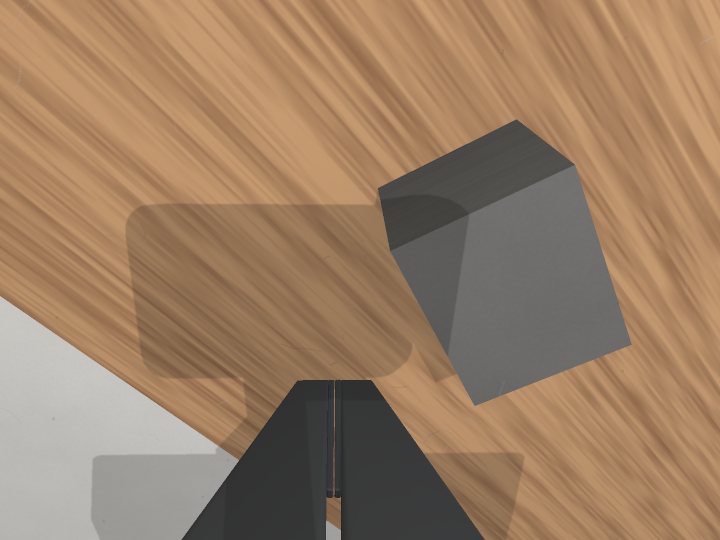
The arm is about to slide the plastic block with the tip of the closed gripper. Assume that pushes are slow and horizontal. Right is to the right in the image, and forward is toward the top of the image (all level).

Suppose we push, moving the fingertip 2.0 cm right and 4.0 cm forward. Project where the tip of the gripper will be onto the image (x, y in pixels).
[421, 242]

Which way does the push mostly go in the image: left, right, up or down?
up

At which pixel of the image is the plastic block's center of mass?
[495, 260]

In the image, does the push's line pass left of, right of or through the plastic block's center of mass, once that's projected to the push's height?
Left of it

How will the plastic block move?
It slides, and turns clockwise by about 30° (seen from above).

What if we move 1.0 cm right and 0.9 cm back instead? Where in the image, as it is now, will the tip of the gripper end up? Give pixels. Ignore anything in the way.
[373, 409]

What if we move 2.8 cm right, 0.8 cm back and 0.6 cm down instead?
[436, 389]

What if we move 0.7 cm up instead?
[334, 403]

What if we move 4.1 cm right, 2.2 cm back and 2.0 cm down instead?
[468, 390]

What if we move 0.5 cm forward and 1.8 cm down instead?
[334, 326]
